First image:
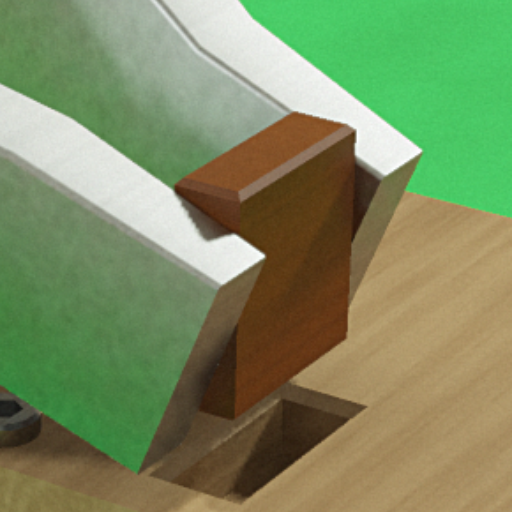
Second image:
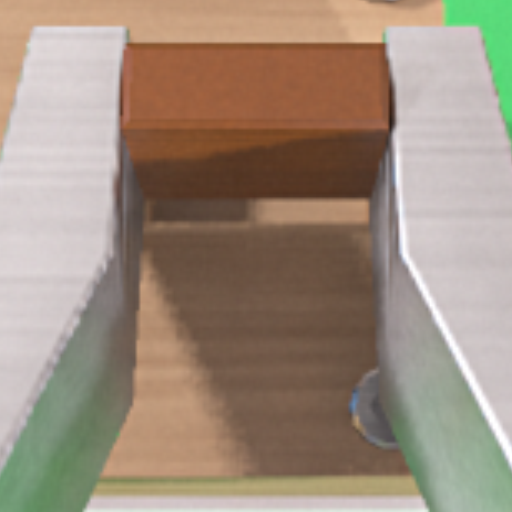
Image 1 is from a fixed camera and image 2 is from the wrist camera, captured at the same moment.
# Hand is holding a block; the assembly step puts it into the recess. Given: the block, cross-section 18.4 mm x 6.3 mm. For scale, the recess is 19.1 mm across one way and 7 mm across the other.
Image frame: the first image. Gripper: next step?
It's lined up and straight, so push it straight in.
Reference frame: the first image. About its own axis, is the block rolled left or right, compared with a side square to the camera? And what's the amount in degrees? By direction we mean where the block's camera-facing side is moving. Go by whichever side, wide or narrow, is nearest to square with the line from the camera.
31 degrees left
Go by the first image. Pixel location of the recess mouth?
x=260, y=440
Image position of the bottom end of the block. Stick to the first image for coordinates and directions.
x=260, y=374
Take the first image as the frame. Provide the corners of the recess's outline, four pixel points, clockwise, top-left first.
x=165, y=473, x=282, y=387, x=351, y=407, x=236, y=496
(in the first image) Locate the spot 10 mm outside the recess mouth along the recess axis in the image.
x=263, y=335
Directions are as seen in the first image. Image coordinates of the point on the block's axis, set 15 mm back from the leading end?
x=265, y=211
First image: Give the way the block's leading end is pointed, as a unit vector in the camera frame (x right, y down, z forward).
[0.00, 0.85, 0.52]
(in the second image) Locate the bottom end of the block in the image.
x=257, y=164
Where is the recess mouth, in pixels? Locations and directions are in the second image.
x=259, y=181
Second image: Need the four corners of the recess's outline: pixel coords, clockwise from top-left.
x=149, y=142, x=370, y=142, x=371, y=220, x=147, y=220
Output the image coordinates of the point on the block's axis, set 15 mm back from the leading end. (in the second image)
x=256, y=107
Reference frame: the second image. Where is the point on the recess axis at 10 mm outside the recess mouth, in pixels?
x=260, y=148
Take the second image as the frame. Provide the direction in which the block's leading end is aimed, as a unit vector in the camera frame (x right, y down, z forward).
[0.01, 0.27, 0.96]
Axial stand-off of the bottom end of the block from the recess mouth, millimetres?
6.2 mm
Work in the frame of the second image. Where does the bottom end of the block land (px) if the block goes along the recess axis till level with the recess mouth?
x=257, y=184
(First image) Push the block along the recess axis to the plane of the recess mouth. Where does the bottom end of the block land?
x=258, y=438
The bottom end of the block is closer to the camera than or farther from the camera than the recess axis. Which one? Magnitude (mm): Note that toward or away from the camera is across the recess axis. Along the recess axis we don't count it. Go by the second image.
0.3 mm closer
